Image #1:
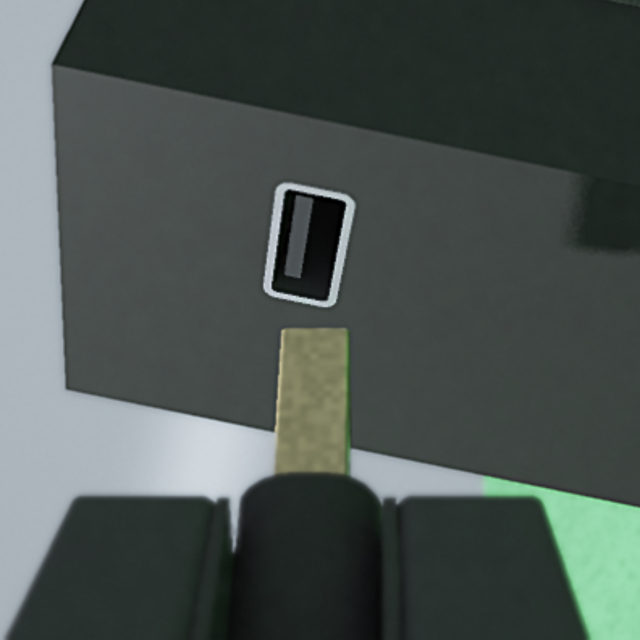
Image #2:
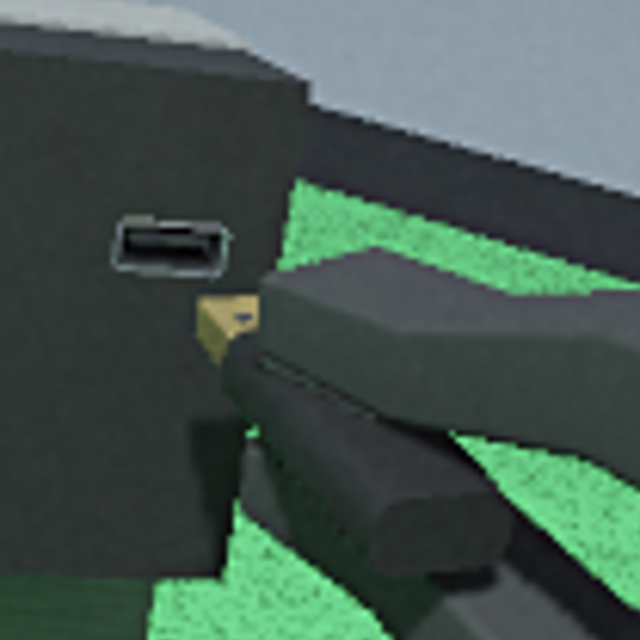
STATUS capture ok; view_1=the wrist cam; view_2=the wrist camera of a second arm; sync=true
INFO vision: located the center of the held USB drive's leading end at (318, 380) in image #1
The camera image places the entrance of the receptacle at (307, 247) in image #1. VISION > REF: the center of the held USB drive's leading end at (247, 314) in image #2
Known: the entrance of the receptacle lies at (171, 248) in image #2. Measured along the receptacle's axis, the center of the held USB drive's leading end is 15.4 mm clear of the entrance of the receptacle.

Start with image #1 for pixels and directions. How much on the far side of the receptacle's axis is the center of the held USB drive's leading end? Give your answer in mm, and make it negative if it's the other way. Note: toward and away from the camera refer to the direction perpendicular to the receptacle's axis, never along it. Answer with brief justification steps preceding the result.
Image #1: tip at (318, 380), receptacle at (307, 247)
Image #2: tip at (247, 314), receptacle at (171, 248)
Let g be the gap along the axis, d the offset away from image #1's camera, and s the offset to the right in image #1
s ≈ 3.0 mm
In image #1 it looks 8.8 mm out along the axis: 0.75 g + 0.67 d - 0.01 s = 8.8
In image #2 it looks 10.9 mm out along the axis: 0.42 g - 0.81 d + 0.4 s = 10.9
Solving: g = 15.4 mm, d = -4.0 mm
Answer: -4.0

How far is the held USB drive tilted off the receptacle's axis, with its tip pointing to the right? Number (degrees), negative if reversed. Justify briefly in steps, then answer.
Tip at (318, 380)
10 mm back along its center line: (313, 507)
If it were straight, that would be at (291, 505)
The difference has a component of 21.9 px to the right
At about 15.62 px/mm, that's 21.9 / 15.62 = 1.4 mm
Its back end leans asin(1.4 / 10) = 8° that way, so its tip points to the left
Answer: -8

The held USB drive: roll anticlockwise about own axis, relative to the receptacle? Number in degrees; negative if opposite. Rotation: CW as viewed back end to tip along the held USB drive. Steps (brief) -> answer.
Across its tip, its midline runs from (286, 380) to (351, 380)
Matched to the receptacle, that would run from (286, 378) to (350, 383)
So it's rolled about 8° anticlockwise
Answer: 8
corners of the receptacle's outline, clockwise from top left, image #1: (284, 187), (347, 200), (328, 302), (270, 290)
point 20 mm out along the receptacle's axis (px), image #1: (256, 457)
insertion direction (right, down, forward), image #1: [0.14, -0.70, 0.70]
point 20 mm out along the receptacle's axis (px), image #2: (235, 294)
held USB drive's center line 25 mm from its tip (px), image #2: (335, 413)
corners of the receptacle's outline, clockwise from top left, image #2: (123, 222), (224, 232), (217, 273), (116, 264)
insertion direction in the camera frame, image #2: [-0.33, -0.23, 0.92]
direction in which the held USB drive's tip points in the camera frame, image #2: [-0.32, -0.36, 0.88]
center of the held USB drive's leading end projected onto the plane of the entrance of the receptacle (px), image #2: (197, 277)
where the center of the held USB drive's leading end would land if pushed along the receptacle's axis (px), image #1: (352, 223)

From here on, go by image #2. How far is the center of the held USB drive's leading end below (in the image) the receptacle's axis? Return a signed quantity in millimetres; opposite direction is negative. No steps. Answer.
3.8

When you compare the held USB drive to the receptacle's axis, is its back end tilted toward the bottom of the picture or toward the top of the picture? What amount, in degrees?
down, 8 degrees

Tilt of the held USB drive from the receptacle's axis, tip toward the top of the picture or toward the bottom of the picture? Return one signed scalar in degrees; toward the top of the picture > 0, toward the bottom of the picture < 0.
8
